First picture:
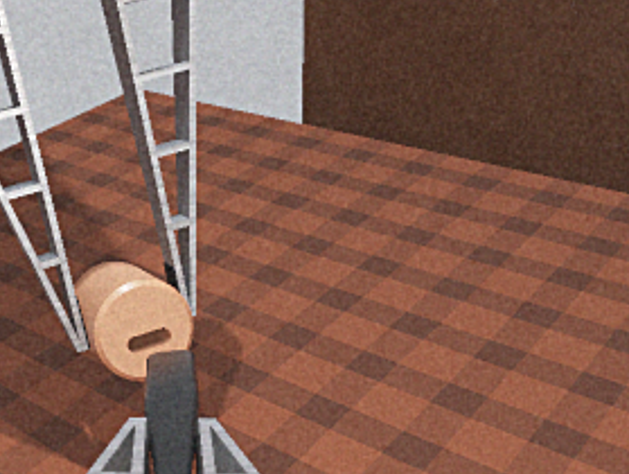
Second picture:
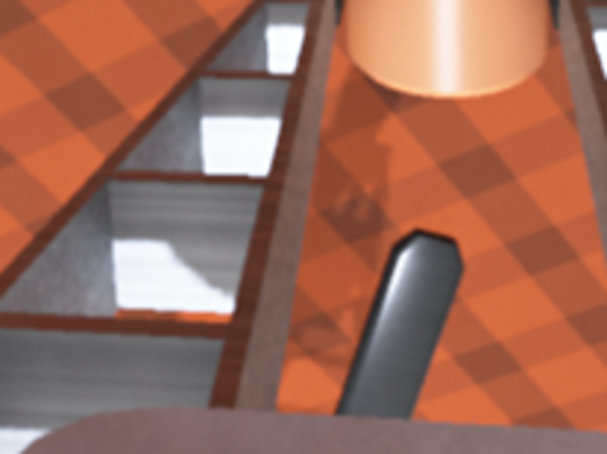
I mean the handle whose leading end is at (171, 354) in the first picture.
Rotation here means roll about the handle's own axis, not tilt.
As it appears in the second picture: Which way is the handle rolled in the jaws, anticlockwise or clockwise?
Clockwise
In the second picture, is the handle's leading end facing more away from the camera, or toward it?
Toward
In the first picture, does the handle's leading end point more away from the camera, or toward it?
Away
